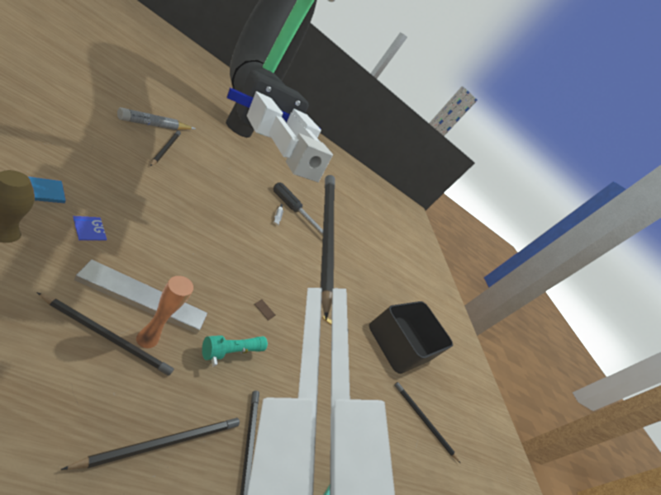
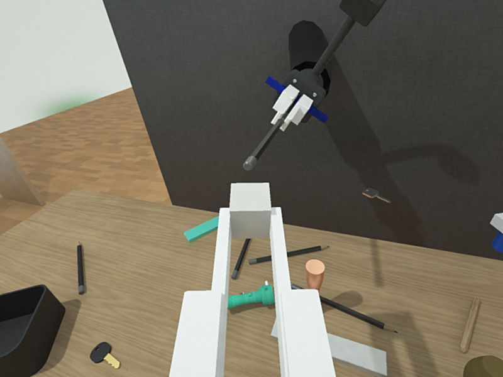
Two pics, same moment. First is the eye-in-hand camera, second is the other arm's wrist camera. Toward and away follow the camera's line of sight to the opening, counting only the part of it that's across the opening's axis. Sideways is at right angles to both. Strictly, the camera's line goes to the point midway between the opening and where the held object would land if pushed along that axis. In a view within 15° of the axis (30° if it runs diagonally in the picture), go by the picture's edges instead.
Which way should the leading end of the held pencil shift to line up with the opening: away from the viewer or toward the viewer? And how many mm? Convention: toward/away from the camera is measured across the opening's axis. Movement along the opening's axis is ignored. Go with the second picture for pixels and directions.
Away, 0.7 mm

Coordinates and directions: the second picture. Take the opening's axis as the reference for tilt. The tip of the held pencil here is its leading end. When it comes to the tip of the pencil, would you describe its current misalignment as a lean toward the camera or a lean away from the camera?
Toward

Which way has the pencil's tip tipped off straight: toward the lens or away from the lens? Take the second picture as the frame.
Toward the lens, by 11°.

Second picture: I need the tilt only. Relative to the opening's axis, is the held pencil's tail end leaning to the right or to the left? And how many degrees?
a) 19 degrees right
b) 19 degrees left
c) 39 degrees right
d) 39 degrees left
a
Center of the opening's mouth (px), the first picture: [315, 162]
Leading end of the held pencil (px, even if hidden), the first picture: [330, 178]
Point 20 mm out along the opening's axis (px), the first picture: [324, 173]
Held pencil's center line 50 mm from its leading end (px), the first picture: [328, 218]
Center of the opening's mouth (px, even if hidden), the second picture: [249, 194]
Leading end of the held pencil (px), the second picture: [247, 167]
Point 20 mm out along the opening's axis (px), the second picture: [249, 175]
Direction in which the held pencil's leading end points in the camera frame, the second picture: [-0.31, 0.51, -0.80]
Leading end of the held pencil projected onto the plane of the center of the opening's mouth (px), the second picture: [247, 193]
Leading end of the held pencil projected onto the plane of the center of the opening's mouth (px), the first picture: [317, 162]

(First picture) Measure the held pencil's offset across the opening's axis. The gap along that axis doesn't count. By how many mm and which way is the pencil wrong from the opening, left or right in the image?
1.3 mm right

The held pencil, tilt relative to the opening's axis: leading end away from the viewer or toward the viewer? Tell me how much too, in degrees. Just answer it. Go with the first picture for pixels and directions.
Away, 12 degrees
